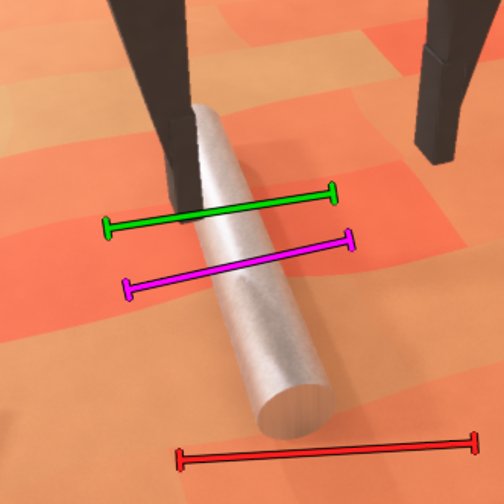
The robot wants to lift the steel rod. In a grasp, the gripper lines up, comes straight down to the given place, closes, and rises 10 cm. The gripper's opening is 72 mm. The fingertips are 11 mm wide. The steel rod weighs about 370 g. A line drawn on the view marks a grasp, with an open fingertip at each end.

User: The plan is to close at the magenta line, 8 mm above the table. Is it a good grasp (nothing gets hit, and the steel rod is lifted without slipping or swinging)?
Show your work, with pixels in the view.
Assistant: Open fingertips: [127, 289] and [350, 240]
Way in: clear.
The fingers overlap it by 13 mm from their tips.
Width at the pads: 20 mm
Once gripped, the pads press on it head-on.
Weight: about 370 g
Center of mass: [235, 243], 7 mm horizontally from the middle of where it's gripped
The pads can hold that.
Answer: Yes.
